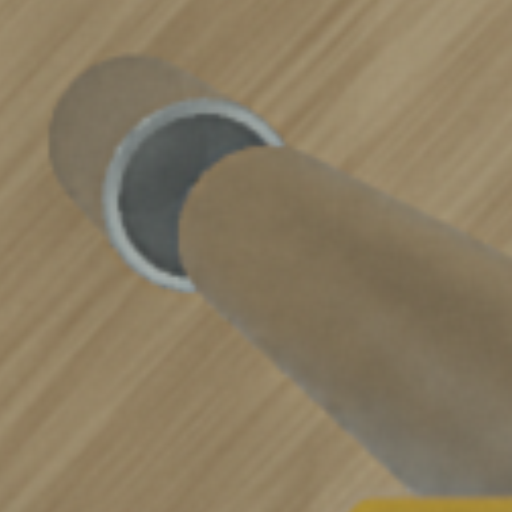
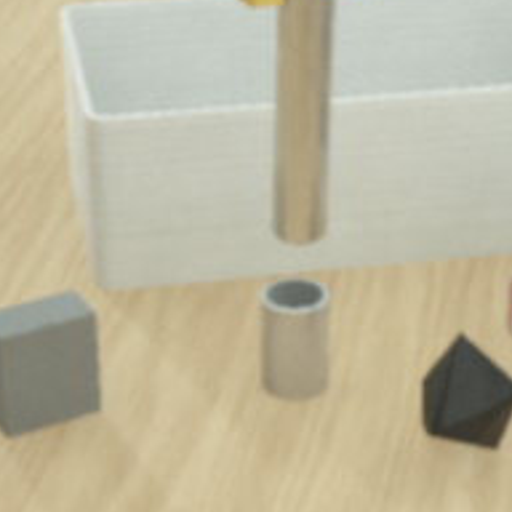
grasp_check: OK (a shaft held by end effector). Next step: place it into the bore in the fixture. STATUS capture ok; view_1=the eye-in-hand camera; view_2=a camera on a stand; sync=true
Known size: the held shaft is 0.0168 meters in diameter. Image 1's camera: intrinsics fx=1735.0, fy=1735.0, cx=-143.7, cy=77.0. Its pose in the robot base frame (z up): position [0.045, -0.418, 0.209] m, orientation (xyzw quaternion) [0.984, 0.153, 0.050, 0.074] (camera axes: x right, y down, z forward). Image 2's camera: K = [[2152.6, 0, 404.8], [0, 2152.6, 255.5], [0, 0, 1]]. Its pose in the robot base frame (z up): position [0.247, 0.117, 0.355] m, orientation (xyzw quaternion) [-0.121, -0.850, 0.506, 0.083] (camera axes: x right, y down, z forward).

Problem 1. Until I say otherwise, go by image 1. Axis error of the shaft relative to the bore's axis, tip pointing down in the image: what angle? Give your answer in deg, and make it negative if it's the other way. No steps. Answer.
2
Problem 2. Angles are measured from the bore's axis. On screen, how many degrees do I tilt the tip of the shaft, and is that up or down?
2°, up
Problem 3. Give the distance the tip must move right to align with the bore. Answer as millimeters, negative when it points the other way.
0
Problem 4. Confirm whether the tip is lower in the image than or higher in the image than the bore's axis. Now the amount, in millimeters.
2 mm higher
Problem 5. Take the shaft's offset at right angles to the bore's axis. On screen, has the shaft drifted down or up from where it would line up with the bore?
Up
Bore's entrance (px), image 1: (201, 197)
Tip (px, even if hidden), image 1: (263, 231)
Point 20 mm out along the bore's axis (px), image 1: (259, 245)
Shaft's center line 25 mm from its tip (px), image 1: (356, 296)
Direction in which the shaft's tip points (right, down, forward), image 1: [-0.06, -0.12, 0.99]
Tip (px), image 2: (299, 232)
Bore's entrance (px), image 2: (295, 294)
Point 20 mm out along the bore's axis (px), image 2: (294, 236)
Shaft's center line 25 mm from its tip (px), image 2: (301, 159)
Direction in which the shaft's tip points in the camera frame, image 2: [-0.05, 0.87, 0.50]
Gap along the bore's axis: 22 mm
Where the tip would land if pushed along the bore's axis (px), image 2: (299, 296)
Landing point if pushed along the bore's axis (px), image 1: (199, 180)
